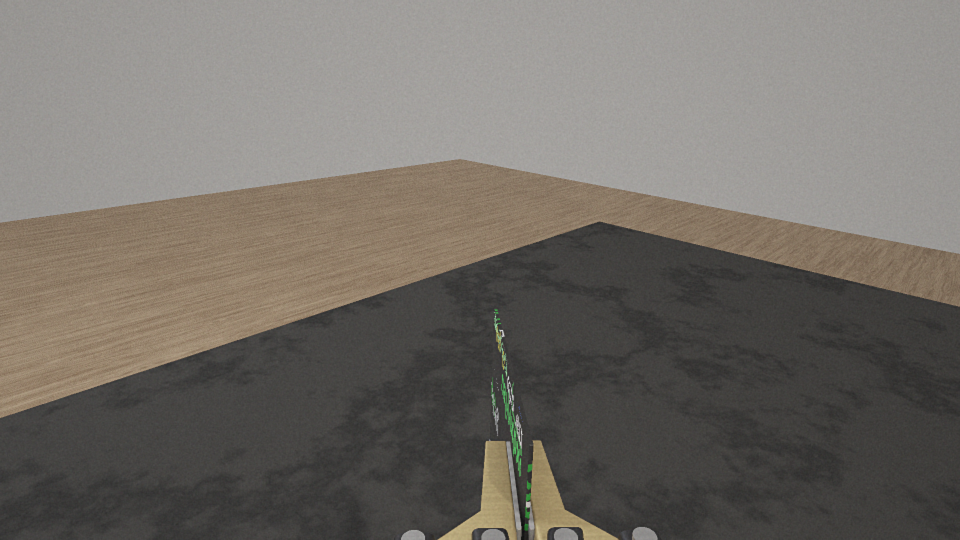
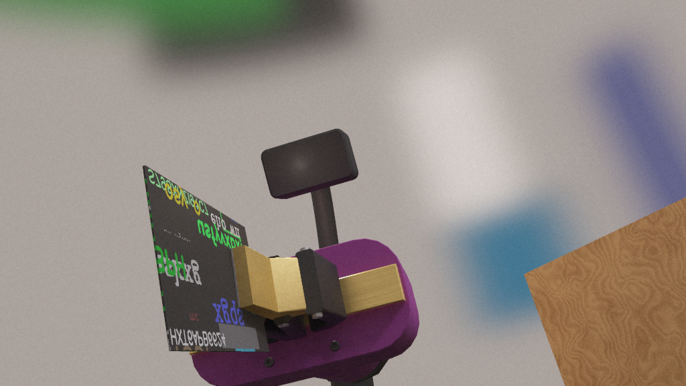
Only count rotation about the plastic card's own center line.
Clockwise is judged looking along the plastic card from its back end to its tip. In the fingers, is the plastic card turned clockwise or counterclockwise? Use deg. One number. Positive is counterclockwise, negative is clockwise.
-1
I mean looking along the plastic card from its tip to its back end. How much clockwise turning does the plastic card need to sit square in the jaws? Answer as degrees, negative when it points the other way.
1
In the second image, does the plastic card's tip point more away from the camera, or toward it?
toward
